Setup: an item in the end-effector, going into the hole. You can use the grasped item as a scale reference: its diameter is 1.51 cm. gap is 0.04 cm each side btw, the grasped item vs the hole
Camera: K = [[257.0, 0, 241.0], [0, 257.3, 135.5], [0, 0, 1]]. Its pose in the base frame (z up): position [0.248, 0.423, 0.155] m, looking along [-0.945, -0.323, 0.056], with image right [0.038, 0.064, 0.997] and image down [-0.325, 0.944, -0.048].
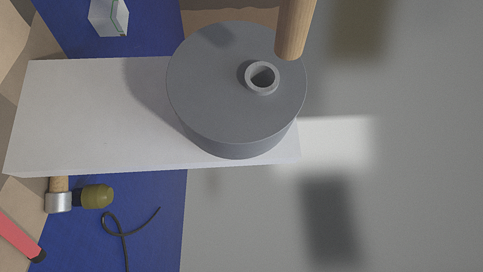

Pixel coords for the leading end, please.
[288, 49]

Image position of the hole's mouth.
[262, 76]

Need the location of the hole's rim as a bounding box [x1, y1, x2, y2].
[249, 65, 275, 87]

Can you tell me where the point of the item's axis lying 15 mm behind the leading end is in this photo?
[293, 25]

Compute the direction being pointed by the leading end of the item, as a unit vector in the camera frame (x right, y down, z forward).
[0.01, 0.44, 0.90]

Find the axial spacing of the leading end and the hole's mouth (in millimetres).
26

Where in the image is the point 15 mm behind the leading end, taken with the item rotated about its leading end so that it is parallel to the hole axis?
[294, 28]

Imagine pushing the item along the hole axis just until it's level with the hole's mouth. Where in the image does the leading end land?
[279, 76]

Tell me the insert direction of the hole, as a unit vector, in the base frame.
[-1.00, 0.00, 0.00]

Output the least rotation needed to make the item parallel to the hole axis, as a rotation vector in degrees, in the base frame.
[0, -2, 7]

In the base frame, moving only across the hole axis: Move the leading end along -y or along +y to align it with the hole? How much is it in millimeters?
0 mm

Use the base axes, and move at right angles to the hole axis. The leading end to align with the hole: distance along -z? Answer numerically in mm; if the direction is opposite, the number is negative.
+11

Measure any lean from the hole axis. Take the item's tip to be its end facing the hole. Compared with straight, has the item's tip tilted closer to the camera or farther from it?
Closer to the camera.

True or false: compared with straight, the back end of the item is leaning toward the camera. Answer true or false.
false

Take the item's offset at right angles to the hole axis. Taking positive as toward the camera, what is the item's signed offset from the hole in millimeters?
-3 mm

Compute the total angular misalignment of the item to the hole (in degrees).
8
